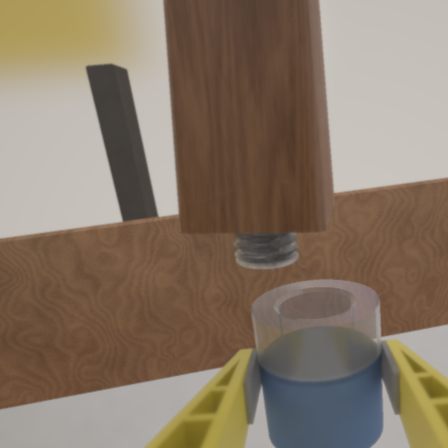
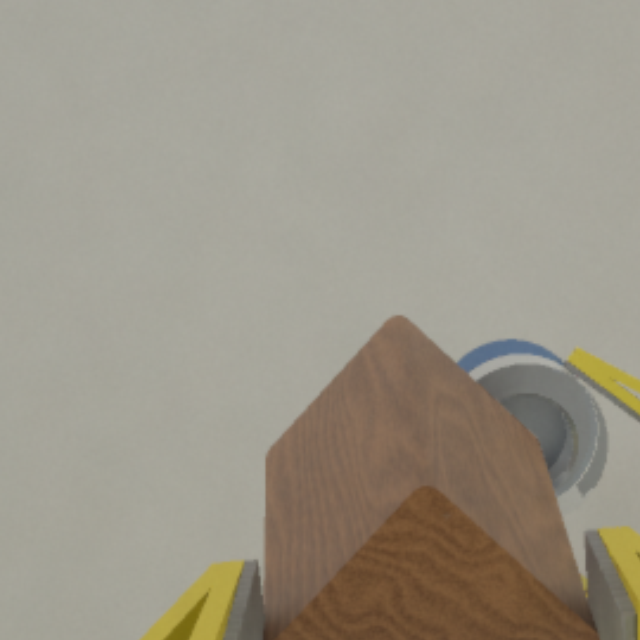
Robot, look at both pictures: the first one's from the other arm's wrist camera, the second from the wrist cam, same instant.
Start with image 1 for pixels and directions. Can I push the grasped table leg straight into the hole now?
Not yet. Tilt the grasped table leg's rear end 3° left, pivoting on its tip. Shift the grasped table leg 10 mm right and 19 mm towards the camera. Then guide it straight in.
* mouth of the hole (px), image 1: [315, 302]
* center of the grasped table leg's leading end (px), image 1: [267, 259]
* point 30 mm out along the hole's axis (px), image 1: [303, 162]
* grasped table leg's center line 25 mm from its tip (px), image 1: [259, 154]
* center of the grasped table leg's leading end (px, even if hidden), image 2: [402, 442]
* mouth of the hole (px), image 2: [525, 446]
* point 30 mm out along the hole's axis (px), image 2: [544, 485]
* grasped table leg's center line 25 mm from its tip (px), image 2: [406, 467]
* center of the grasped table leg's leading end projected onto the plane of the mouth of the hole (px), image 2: [402, 437]
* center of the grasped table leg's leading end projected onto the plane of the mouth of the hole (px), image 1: [269, 278]

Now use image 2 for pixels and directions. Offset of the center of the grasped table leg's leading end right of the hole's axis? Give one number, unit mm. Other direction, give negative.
-21

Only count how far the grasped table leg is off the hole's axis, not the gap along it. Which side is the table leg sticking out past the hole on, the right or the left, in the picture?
left

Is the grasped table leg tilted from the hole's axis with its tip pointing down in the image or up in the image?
down

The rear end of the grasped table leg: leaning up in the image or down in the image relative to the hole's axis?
up
